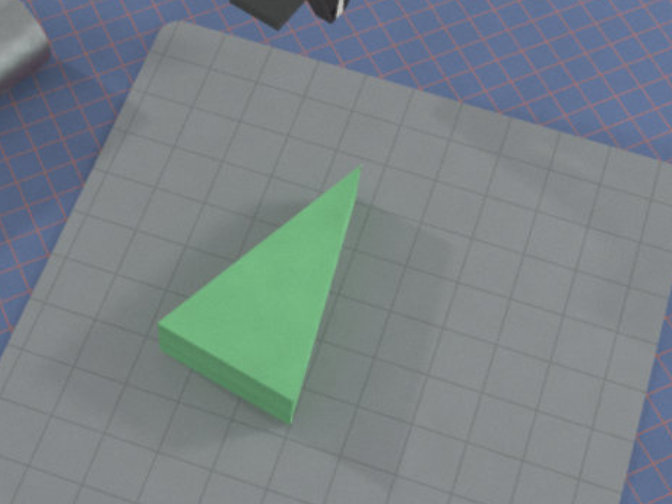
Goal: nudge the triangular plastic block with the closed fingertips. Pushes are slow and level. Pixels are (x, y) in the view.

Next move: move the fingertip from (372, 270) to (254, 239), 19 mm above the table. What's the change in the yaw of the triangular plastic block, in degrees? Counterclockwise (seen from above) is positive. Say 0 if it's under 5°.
42
